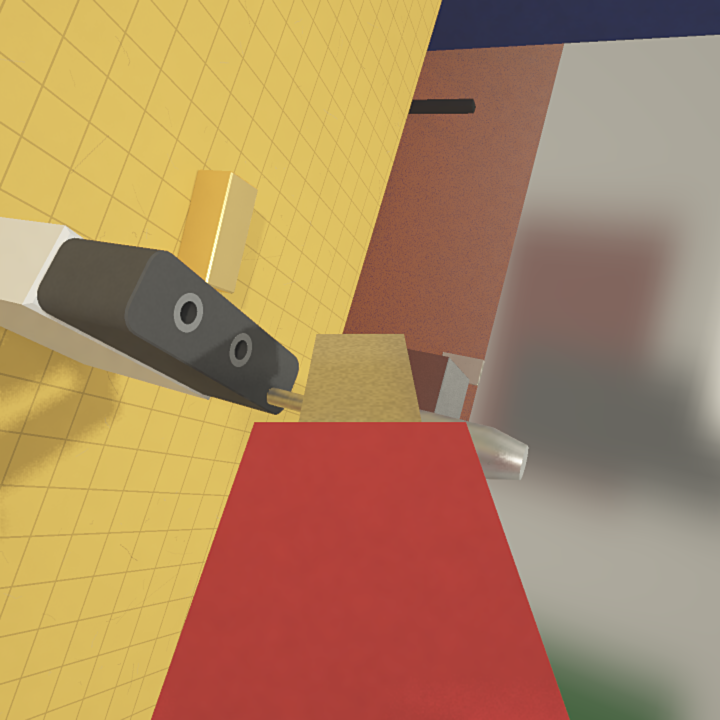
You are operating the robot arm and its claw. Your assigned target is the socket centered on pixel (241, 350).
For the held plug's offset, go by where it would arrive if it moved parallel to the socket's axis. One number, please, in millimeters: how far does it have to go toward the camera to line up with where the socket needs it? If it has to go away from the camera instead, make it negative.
+7.6 mm
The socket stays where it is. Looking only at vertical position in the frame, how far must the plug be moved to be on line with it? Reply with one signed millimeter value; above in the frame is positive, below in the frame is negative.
+8.5 mm
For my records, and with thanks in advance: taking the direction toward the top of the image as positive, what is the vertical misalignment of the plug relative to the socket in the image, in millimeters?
-8.5 mm
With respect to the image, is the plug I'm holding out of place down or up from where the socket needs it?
down
